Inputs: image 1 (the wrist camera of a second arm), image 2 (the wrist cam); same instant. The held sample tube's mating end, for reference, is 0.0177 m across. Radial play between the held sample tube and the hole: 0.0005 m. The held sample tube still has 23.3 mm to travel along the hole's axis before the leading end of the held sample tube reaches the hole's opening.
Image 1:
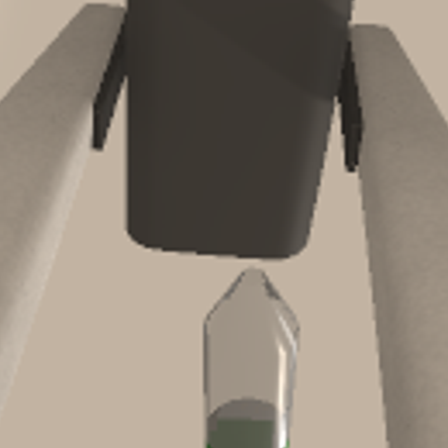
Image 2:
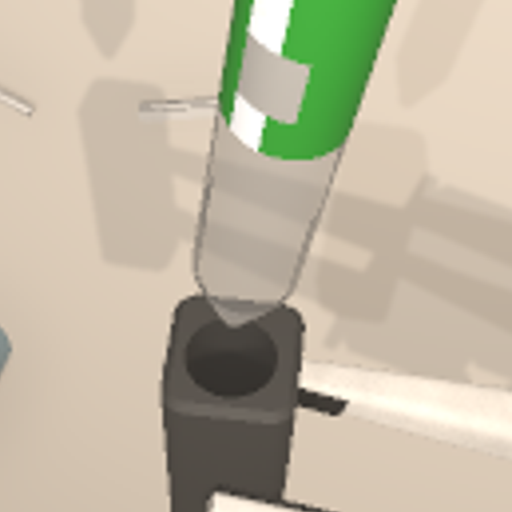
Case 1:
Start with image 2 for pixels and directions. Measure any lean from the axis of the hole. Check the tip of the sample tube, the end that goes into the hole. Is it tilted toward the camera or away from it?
Away from it
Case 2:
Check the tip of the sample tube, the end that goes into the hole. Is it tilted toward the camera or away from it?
Away from it
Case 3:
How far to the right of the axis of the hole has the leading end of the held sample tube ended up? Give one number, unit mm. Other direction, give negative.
0
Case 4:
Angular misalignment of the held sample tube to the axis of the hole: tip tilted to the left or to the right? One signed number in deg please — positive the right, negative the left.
-6
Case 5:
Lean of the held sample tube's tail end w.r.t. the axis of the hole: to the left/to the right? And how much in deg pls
6° right
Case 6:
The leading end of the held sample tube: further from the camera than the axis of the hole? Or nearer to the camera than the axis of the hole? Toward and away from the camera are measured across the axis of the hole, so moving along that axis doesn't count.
nearer
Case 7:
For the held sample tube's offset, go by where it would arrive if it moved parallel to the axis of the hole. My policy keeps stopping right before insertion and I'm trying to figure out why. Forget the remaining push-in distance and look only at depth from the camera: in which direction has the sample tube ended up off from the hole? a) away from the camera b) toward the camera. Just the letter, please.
b
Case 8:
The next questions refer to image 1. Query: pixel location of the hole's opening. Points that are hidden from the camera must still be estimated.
[227, 194]
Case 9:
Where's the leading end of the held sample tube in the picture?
[252, 276]
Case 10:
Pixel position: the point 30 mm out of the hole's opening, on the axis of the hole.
[216, 289]
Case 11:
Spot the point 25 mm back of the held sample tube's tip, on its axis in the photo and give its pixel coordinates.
[250, 354]
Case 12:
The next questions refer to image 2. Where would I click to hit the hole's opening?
[231, 357]
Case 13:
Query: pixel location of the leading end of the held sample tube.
[233, 314]
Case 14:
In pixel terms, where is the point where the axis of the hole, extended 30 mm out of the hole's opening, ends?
[233, 264]
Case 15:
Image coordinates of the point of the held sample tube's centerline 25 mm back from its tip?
[253, 234]
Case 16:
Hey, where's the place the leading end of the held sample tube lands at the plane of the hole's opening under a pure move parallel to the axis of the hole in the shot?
[231, 383]
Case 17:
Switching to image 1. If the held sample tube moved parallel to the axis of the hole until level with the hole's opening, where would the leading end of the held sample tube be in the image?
[264, 200]
